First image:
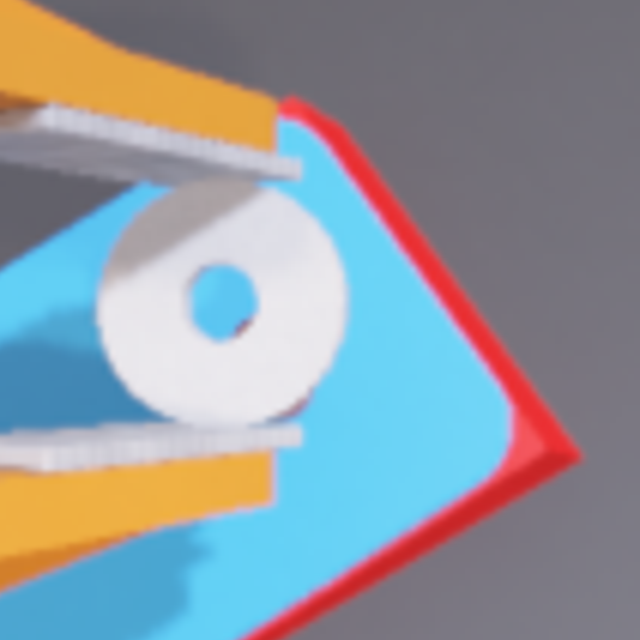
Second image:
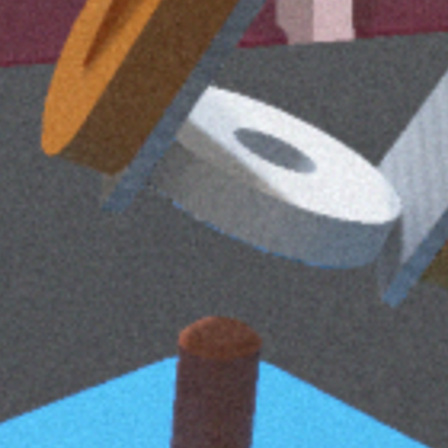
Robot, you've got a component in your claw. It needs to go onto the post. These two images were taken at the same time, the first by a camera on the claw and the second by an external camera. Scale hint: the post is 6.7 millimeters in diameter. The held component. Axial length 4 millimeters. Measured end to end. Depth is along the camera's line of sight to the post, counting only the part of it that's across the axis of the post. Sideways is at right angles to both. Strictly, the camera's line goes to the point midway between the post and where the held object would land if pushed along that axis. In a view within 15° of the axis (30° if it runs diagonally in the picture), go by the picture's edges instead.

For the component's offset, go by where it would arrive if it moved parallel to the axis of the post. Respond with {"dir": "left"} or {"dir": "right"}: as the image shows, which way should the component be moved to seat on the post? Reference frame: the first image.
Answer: {"dir": "right"}
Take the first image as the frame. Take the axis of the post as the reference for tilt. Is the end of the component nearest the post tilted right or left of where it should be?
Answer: right
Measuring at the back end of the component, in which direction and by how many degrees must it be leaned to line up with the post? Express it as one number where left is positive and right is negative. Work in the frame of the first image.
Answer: -7.6°
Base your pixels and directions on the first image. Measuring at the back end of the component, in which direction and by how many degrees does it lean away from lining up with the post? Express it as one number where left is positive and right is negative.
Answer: +7.6°
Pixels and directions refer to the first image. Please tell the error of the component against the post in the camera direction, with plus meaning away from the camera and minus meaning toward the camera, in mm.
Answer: -0.6 mm
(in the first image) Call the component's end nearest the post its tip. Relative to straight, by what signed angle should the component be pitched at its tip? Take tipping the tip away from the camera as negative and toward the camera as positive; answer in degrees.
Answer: +19.5°
